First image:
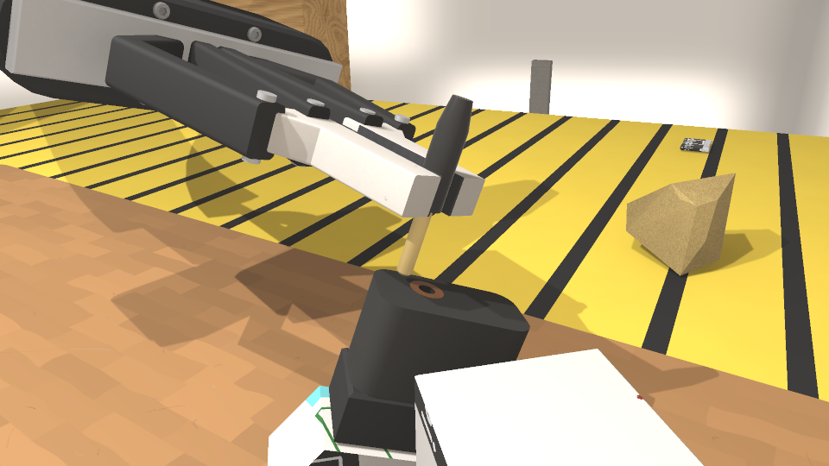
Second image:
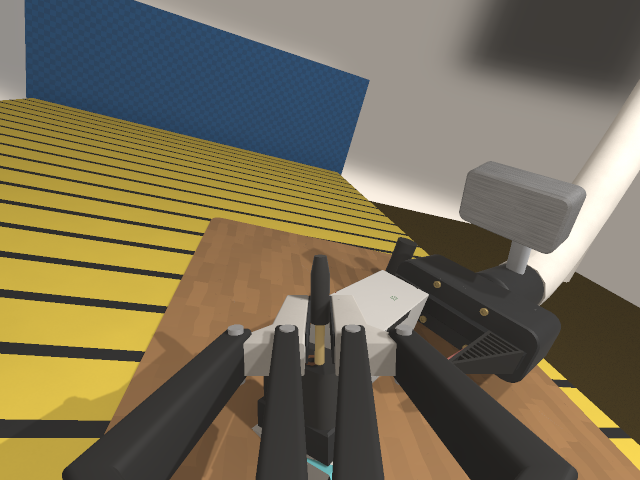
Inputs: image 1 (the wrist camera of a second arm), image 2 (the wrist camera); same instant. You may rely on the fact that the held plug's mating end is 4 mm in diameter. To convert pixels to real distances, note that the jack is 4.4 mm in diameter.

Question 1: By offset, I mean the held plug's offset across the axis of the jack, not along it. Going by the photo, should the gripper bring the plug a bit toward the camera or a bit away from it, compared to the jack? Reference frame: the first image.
A bit toward the camera, 0.8 mm.

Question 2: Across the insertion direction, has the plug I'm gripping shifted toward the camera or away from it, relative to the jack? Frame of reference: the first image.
It has shifted away from the camera.

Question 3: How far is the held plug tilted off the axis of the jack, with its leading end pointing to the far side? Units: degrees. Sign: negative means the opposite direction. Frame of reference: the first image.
0

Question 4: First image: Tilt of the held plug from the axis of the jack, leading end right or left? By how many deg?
0 degrees

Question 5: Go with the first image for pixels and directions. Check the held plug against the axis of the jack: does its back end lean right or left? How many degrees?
0 degrees
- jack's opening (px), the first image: (426, 289)
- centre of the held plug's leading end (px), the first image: (403, 273)
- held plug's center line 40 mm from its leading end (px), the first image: (455, 118)
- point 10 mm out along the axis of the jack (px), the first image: (439, 253)
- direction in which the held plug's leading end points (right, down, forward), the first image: [-0.30, 0.90, 0.30]
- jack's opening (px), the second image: (312, 360)
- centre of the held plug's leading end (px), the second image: (319, 363)
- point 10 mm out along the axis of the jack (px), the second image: (312, 337)
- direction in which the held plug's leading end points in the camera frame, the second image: [-0.01, 0.99, 0.16]
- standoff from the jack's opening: 1.6 mm
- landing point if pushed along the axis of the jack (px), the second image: (319, 367)
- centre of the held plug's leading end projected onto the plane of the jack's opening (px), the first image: (401, 279)

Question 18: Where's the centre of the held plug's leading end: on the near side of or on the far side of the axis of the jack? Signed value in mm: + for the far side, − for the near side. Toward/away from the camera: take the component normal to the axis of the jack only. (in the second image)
-6.1

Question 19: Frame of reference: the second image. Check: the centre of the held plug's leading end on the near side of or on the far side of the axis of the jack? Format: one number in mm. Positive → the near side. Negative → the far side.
6.1
